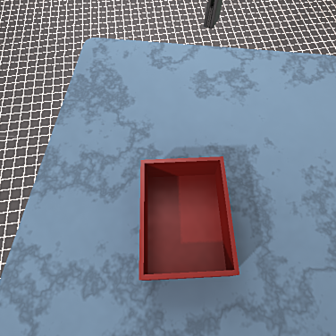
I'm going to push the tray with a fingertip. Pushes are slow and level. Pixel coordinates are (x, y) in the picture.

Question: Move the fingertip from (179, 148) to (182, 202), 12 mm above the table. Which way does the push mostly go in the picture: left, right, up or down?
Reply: down

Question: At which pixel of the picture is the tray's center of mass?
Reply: (184, 218)

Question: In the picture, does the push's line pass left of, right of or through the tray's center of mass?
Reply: Through it

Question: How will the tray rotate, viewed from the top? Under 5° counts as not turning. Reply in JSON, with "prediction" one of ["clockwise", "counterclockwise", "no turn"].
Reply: {"prediction": "no turn"}
